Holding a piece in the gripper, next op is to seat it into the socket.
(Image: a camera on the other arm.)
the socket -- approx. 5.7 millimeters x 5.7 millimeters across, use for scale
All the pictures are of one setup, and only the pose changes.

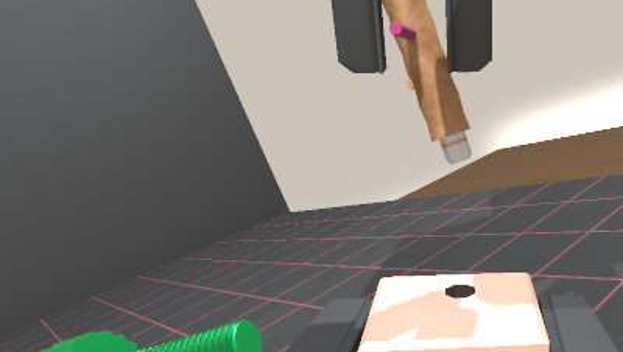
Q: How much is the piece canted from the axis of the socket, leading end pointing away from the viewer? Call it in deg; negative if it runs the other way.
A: -9
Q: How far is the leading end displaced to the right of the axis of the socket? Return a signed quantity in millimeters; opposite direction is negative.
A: 0.9

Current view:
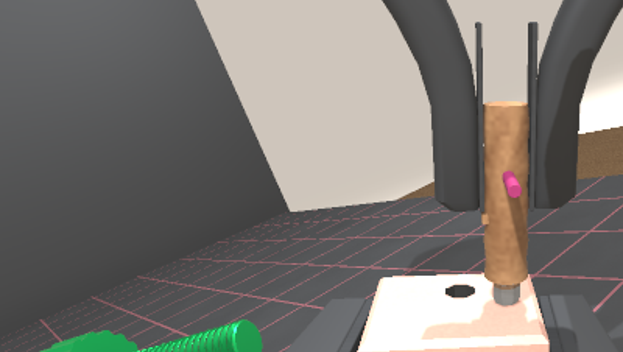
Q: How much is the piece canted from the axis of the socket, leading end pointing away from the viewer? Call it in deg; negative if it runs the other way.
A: -2
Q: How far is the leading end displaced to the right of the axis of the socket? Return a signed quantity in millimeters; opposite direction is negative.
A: 8.8

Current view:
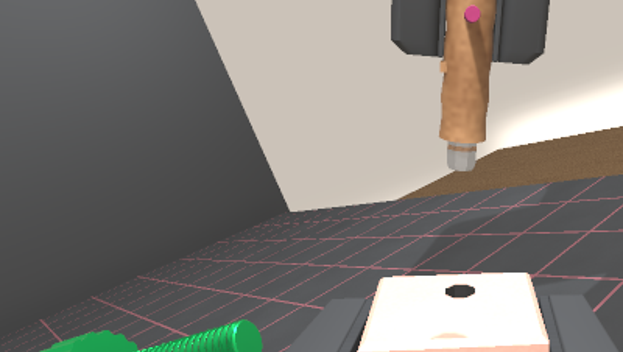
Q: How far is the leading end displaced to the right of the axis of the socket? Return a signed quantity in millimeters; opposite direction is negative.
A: 0.8

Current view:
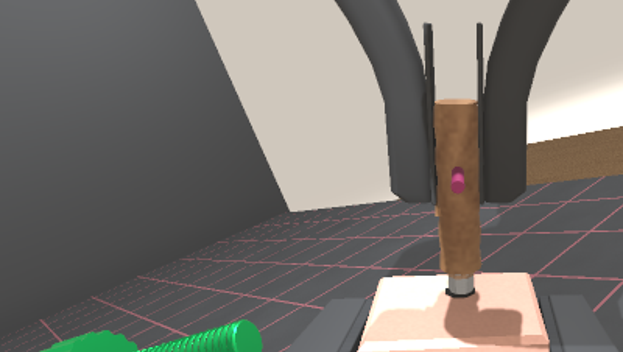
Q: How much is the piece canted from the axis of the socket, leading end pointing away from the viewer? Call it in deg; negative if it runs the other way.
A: 0
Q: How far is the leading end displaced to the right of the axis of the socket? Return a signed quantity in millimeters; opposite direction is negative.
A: 0.3

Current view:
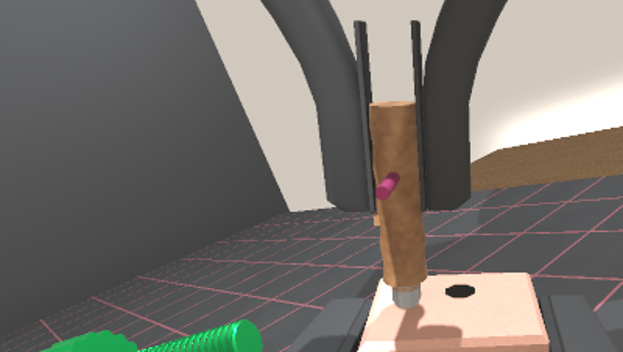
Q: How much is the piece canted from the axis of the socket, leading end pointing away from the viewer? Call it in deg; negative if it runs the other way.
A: -2
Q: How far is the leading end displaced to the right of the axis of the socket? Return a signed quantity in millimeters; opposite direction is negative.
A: -10.1

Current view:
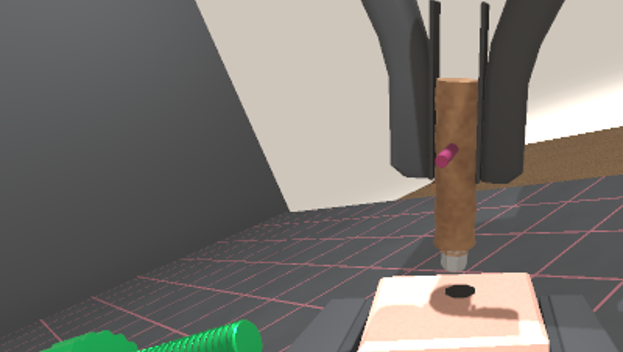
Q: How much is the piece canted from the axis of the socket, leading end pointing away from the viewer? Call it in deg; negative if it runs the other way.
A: 0
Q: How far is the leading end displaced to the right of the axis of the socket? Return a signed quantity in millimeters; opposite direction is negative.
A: -1.0

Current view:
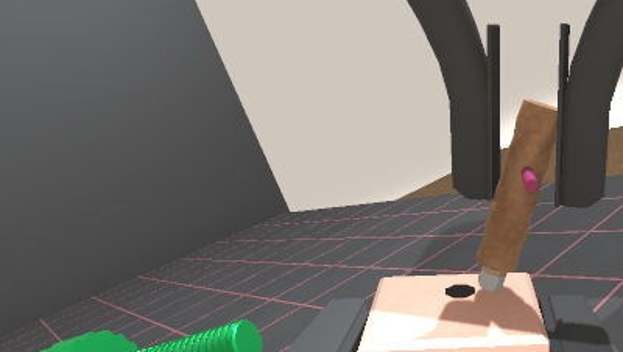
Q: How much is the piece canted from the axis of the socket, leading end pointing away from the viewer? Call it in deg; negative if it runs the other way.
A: -1
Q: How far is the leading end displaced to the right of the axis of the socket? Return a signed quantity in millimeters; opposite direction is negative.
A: 5.7

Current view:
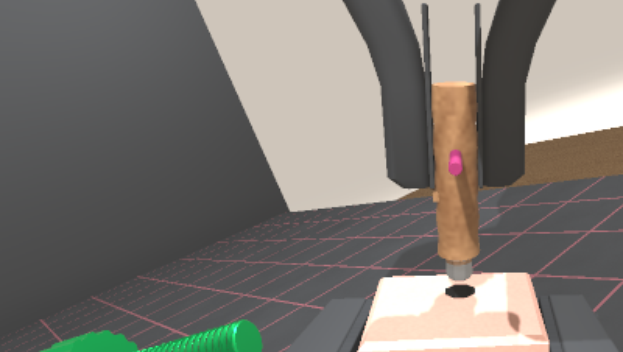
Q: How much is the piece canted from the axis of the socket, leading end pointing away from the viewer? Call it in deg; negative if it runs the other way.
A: 0
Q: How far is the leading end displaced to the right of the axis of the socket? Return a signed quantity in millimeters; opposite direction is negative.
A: 0.0
